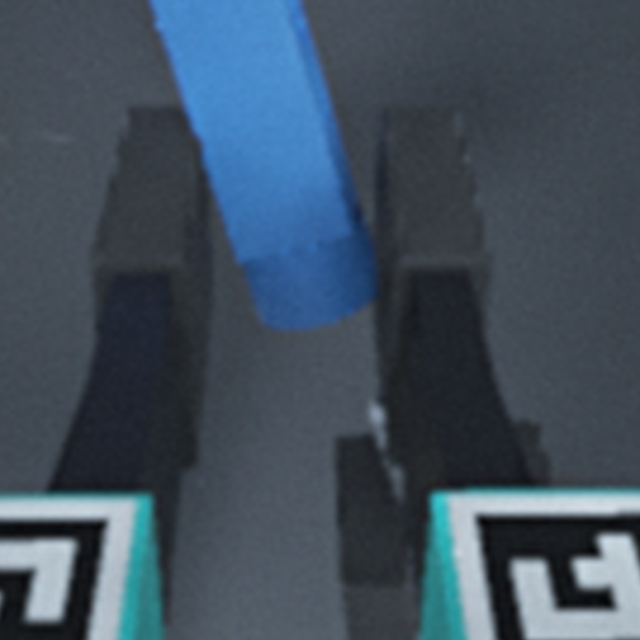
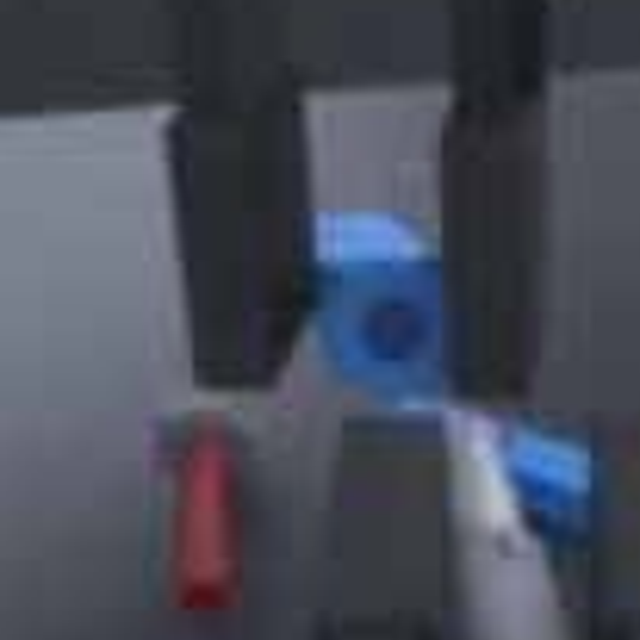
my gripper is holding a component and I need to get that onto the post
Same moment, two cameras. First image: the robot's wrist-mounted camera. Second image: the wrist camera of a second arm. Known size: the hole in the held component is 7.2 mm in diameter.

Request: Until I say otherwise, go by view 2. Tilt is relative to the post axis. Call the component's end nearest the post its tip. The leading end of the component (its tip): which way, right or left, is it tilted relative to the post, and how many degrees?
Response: Right, 5°
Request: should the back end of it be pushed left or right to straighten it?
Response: right
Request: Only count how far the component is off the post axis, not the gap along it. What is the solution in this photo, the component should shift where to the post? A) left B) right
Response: B
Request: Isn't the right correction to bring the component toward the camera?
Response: No
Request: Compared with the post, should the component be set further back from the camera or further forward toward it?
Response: Further back
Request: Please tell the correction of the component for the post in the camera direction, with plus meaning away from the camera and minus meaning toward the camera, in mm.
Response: +3.2 mm
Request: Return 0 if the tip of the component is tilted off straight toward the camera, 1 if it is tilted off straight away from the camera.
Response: 0
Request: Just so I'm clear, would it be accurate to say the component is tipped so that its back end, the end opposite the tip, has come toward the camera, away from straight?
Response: No
